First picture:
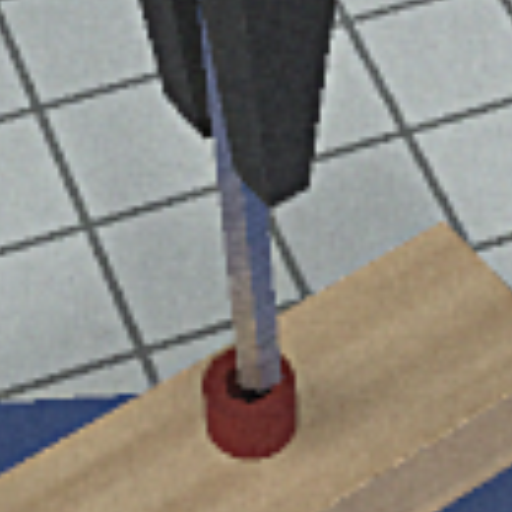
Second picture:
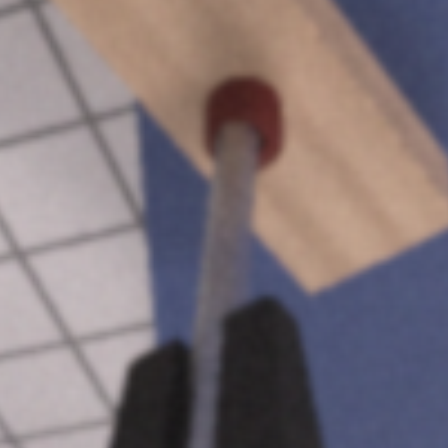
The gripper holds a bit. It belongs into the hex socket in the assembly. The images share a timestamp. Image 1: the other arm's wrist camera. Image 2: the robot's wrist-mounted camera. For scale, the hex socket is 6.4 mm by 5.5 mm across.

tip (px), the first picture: (259, 374)
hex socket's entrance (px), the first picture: (249, 382)
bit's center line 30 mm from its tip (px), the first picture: (242, 196)
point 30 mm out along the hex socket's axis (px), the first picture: (236, 214)
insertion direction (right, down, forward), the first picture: [-0.03, 0.63, 0.77]
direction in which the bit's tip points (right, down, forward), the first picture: [0.00, 0.67, 0.74]
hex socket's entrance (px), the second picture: (243, 142)
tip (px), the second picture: (237, 135)
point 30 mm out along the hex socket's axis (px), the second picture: (243, 298)
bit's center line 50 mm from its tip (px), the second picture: (210, 429)
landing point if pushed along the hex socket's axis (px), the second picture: (237, 134)
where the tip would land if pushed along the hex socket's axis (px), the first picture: (260, 376)
